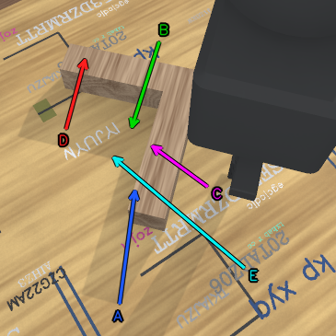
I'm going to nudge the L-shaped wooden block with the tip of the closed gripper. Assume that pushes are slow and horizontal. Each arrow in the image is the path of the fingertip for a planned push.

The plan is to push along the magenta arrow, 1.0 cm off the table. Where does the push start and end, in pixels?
From (206, 186) to (152, 146)

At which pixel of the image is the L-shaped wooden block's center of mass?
(146, 115)

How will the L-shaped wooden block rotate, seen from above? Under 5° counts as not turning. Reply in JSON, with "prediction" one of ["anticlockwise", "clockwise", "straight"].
{"prediction": "clockwise"}
